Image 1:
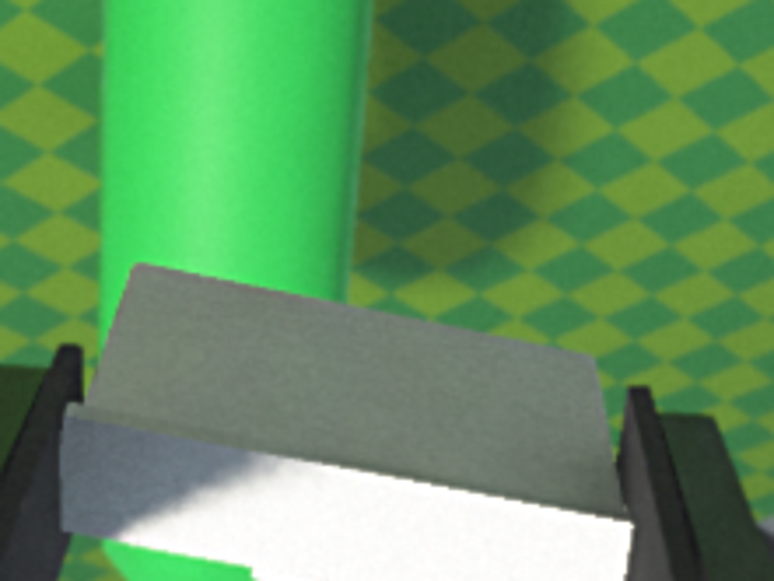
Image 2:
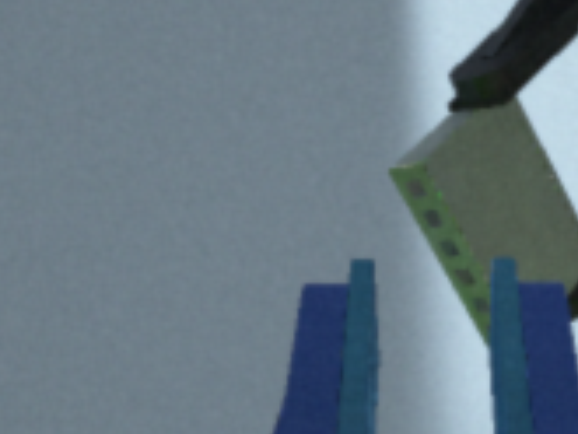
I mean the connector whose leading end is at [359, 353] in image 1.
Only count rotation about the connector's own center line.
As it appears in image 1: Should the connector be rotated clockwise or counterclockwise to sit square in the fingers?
Counterclockwise
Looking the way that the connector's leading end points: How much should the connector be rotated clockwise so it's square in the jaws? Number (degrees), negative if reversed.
-8
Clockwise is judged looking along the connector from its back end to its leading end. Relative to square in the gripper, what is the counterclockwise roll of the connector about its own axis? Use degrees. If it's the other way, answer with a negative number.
-8
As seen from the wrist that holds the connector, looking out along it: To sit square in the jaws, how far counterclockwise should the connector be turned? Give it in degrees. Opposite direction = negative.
8
